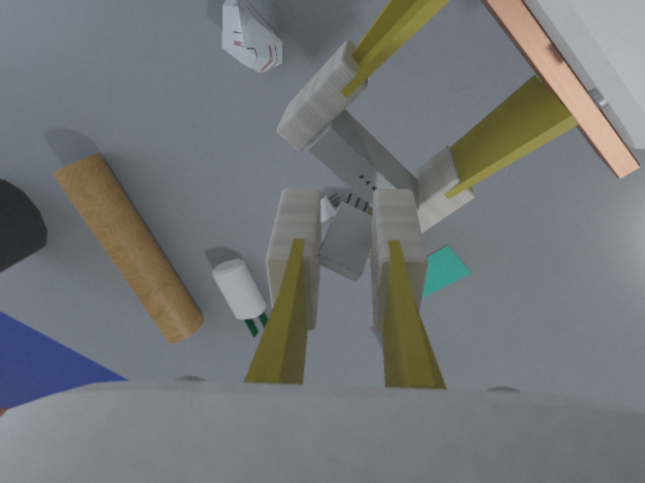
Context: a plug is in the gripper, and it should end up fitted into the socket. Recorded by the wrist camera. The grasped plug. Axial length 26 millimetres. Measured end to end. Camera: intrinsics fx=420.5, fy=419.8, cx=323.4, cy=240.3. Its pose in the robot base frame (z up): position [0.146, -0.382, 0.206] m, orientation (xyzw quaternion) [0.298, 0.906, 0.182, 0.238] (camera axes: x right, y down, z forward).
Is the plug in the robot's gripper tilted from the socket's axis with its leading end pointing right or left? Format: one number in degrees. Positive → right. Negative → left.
7.8
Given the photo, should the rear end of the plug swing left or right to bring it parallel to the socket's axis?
right
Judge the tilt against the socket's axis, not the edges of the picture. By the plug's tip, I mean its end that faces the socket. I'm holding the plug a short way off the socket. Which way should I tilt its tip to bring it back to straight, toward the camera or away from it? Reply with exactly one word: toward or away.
away
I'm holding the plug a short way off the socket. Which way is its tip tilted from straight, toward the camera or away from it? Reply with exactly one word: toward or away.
toward
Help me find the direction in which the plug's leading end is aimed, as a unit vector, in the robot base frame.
[-0.15, -0.20, -0.97]
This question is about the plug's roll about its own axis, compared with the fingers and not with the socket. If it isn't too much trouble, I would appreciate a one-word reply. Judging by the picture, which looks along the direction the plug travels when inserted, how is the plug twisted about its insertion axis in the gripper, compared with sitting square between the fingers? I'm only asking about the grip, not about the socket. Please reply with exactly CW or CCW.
CW
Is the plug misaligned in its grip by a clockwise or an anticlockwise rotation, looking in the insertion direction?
Clockwise
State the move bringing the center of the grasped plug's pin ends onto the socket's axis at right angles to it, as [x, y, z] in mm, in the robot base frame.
[-2.3, 0.3, -0.1]
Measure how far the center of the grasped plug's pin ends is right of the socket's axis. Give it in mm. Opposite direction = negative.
-1.8
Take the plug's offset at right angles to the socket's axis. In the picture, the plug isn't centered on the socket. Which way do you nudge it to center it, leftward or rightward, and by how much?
Rightward, 1.8 mm
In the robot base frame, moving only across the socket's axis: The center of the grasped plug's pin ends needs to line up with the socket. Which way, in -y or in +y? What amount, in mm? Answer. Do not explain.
0.3 mm +y
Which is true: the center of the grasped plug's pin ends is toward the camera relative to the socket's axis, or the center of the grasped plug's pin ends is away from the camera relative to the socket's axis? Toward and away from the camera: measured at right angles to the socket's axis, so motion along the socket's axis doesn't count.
away
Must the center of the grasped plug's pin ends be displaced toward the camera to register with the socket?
yes
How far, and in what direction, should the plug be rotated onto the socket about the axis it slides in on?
20.9 degrees clockwise
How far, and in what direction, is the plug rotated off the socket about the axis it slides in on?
20.9 degrees counterclockwise
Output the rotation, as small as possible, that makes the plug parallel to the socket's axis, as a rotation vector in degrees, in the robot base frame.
[-3, -8, 2]
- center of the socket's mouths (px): (371, 185)
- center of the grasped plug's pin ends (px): (362, 200)
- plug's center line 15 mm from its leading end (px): (349, 237)
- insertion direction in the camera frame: [0.15, -0.65, 0.75]
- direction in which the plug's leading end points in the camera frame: [0.29, -0.68, 0.68]
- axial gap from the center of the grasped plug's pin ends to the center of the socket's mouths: 5.5 mm
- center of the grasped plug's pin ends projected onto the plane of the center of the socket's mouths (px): (364, 189)
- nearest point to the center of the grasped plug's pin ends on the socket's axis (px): (370, 196)
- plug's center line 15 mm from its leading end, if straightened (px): (357, 235)
